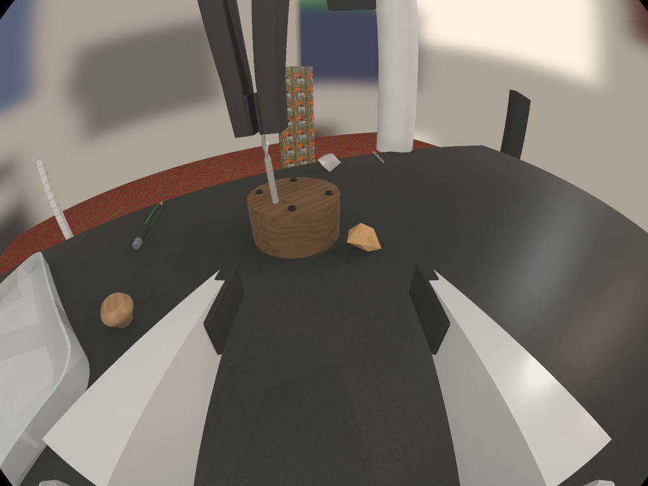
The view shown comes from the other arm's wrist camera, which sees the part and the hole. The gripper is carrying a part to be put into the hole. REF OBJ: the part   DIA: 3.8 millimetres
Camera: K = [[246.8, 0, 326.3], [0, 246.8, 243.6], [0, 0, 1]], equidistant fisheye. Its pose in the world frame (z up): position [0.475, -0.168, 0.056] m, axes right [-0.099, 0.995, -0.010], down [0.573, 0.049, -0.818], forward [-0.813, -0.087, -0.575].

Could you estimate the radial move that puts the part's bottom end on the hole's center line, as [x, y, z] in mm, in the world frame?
[-17.2, 1.0, 0.0]
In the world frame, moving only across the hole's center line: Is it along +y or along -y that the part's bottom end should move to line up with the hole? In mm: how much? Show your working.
Move right ≈ 6.1 mm, along [-0.30, 0.95, 0.00]
Move to the far side ≈ 16.1 mm, along [-0.95, -0.30, 0.00]
y: 6.1 × 0.95 + 16.1 × -0.3 = 1.0 mm
Final answer: 1.0 mm +y
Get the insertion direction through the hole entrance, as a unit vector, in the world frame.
[0.00, 0.00, -1.00]
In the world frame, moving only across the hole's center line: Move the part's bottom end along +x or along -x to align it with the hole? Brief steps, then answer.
Move right ≈ 6.1 mm, along [-0.30, 0.95, 0.00]
Move to the far side ≈ 16.1 mm, along [-0.95, -0.30, 0.00]
x: 6.1 × -0.3 + 16.1 × -0.95 = -17.1 mm
Final answer: -x
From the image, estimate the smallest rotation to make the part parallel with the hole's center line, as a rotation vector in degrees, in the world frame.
[-3, -4, 0]
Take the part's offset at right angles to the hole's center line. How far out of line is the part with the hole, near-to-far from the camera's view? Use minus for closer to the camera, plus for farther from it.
-16.1 mm
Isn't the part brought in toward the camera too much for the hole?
Yes
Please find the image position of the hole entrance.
(285, 202)
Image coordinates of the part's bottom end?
(275, 202)
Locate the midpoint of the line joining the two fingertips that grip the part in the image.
(261, 131)
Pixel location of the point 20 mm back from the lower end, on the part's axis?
(269, 172)
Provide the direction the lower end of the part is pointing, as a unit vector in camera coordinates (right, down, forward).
[0.07, 0.77, 0.63]
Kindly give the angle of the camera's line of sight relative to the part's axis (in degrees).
62
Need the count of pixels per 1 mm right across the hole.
1.5
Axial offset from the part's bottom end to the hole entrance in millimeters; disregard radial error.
8.1 mm
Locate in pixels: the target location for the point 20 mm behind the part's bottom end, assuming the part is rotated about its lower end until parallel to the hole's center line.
(272, 171)
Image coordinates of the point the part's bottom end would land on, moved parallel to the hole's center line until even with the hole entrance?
(277, 214)
